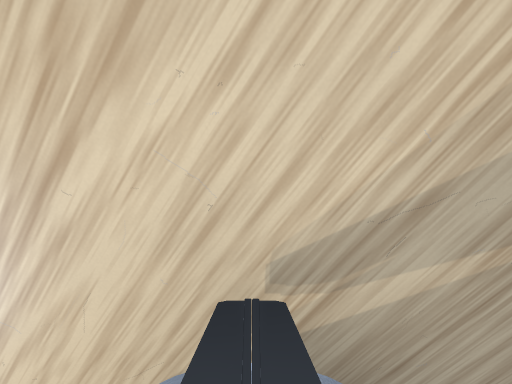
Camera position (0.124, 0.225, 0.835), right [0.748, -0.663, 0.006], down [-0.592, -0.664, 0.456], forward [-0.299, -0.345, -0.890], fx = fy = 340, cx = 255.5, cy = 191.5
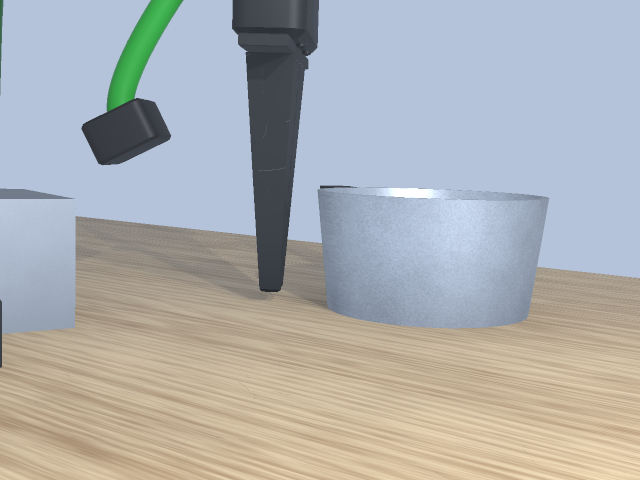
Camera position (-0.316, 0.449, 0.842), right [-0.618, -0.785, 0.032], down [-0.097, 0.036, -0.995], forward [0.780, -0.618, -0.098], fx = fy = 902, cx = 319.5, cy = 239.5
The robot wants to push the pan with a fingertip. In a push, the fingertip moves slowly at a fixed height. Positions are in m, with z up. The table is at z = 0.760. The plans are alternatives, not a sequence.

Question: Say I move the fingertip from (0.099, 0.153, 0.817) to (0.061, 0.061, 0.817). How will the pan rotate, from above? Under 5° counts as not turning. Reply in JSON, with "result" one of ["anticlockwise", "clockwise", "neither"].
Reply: {"result": "clockwise"}

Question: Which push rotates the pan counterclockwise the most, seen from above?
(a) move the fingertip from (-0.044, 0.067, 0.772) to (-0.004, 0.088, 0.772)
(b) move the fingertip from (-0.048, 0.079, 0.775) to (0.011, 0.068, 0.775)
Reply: (b)

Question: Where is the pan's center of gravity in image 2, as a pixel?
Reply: (422, 260)

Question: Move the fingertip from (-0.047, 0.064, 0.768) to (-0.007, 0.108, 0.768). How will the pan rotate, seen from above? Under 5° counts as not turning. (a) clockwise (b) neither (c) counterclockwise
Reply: a

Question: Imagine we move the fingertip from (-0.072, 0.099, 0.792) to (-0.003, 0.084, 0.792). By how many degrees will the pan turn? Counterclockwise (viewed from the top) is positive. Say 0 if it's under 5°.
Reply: 22

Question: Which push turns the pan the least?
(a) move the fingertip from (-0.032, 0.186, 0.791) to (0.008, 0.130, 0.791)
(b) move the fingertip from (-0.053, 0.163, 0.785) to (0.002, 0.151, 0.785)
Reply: (a)
